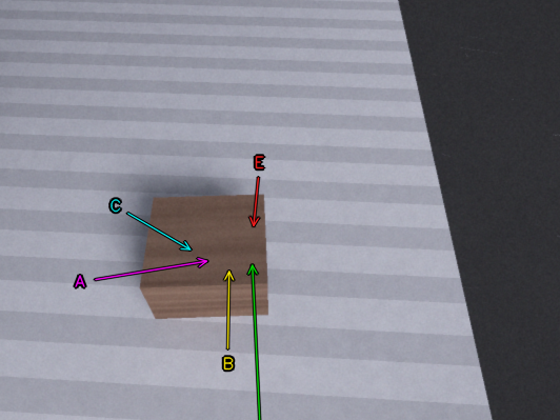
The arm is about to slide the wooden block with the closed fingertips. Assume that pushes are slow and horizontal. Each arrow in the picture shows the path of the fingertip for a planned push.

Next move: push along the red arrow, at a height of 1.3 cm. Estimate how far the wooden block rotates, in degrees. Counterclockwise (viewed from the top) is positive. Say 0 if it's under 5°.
-23
